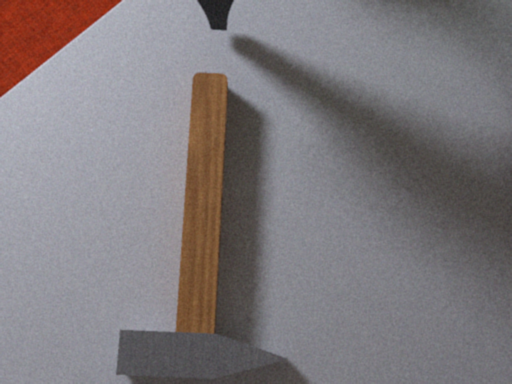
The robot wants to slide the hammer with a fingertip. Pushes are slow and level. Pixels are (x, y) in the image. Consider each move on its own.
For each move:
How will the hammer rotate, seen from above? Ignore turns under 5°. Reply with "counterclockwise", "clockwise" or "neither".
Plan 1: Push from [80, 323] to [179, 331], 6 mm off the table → neither
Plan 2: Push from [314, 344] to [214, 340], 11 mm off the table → clockwise
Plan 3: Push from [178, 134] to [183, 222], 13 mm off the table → neither
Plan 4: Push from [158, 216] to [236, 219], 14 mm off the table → clockwise
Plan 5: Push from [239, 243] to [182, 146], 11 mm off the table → counterclockwise
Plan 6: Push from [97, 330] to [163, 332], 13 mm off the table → neither
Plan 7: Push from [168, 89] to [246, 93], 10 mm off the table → clockwise
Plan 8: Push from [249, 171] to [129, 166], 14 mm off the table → counterclockwise
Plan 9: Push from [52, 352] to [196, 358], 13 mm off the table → counterclockwise
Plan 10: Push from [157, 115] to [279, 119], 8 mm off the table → clockwise
